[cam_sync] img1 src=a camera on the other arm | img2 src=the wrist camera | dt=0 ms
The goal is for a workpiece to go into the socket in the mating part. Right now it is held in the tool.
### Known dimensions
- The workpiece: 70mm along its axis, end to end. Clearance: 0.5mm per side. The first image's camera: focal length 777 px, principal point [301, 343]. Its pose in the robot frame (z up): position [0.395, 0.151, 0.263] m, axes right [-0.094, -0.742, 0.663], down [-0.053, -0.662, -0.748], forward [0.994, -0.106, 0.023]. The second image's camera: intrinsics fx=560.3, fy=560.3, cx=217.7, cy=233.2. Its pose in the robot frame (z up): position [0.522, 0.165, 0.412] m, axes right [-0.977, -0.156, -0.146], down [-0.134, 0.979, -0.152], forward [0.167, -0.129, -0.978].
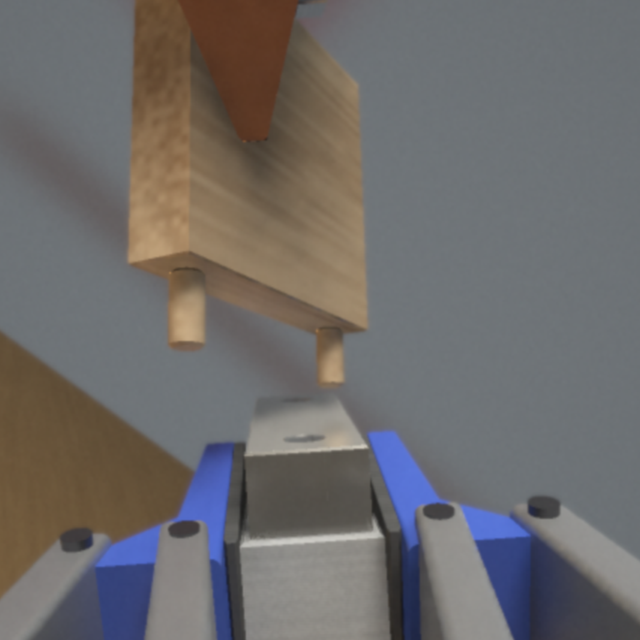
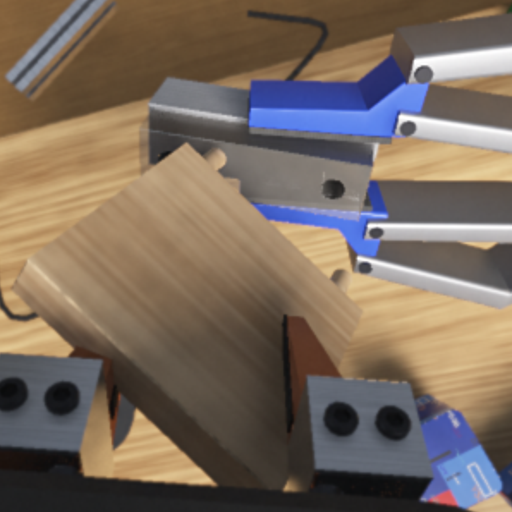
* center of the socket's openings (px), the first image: [299, 416]
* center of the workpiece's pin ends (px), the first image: [269, 370]
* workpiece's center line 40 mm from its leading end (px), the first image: [266, 160]
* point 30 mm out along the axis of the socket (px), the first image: [289, 259]
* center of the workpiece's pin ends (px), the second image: [280, 216]
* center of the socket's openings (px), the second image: [249, 175]
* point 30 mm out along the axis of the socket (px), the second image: [228, 237]
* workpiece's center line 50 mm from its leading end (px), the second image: [192, 326]
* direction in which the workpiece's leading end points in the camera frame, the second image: [0.46, -0.49, 0.75]
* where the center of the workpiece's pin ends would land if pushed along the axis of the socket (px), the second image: [284, 196]
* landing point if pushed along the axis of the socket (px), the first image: [273, 427]
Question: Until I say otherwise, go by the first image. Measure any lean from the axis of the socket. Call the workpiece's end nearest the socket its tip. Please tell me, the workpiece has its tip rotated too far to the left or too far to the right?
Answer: Too far to the left.
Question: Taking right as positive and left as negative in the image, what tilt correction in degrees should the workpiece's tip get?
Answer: 3°
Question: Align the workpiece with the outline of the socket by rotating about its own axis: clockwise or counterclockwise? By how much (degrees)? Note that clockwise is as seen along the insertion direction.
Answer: counterclockwise, 30°
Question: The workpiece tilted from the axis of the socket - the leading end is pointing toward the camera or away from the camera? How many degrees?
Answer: toward, 15°
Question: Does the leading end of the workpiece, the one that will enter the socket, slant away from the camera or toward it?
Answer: toward
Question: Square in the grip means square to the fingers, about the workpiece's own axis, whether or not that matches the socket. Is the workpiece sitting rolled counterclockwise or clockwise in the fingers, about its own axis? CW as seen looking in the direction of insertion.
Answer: clockwise
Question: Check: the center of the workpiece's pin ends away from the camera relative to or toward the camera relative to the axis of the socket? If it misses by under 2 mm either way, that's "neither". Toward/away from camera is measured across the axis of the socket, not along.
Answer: toward
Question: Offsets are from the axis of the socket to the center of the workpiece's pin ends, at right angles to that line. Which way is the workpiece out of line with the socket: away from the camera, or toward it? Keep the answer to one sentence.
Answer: It is out of line toward the camera.
